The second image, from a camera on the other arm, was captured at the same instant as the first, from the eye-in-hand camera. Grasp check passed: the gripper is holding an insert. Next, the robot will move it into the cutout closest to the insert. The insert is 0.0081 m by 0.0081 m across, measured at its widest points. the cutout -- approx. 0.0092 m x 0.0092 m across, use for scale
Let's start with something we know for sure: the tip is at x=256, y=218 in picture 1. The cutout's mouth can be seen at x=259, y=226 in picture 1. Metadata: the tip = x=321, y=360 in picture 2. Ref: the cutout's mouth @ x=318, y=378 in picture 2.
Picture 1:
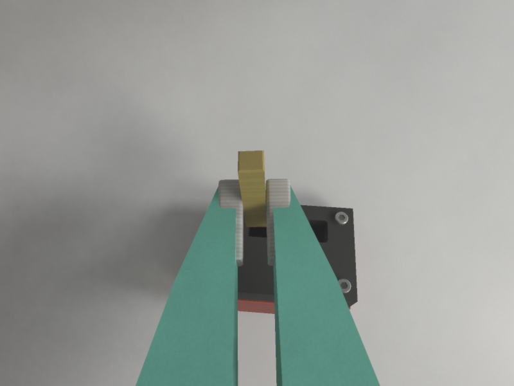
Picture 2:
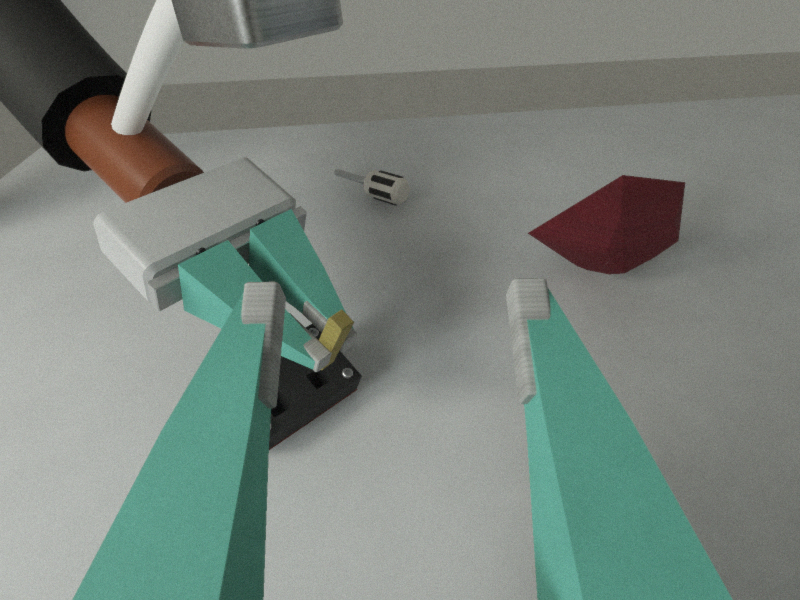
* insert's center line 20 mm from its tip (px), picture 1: x=253, y=191
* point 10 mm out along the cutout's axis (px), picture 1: x=258, y=218
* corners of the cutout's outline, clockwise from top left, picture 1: x=249, y=216, x=270, y=217, x=268, y=237, x=247, y=236
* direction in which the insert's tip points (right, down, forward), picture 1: [0.04, 0.52, 0.85]
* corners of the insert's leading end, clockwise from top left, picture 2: x=311, y=359, x=322, y=351, x=331, y=361, x=321, y=369
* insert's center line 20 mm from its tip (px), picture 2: x=331, y=340
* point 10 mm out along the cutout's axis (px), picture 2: x=321, y=368
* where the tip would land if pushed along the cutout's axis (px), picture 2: x=317, y=374
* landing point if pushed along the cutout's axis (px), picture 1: x=256, y=230
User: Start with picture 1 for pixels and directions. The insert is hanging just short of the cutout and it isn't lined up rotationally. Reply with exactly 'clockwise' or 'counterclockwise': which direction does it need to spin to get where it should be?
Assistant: clockwise
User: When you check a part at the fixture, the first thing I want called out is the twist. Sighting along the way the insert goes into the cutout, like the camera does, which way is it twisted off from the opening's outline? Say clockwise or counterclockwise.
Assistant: counterclockwise
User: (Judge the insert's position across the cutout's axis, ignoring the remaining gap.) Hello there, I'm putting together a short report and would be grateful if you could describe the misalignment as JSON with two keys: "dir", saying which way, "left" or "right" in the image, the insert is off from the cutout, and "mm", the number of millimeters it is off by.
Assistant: {"dir": "left", "mm": 1.1}
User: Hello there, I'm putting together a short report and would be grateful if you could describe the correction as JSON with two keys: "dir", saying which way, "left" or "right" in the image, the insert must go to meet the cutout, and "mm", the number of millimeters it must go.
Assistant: {"dir": "right", "mm": 1.1}
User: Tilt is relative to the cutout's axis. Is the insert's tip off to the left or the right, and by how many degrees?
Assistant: The right, 2°
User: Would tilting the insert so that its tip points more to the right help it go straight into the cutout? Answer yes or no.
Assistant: no
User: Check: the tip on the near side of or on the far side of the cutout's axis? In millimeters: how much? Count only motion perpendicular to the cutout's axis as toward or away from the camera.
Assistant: 1.7 mm to the near side
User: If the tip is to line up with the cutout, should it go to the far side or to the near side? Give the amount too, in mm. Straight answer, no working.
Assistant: 1.7 mm to the far side
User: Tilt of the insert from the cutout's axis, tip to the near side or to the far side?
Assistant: near side
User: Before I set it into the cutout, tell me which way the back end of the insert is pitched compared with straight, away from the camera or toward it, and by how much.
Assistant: Away from the camera by 5°
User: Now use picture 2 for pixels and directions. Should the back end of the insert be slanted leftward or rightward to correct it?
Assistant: It should be slanted leftward.
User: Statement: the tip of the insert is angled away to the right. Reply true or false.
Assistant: false
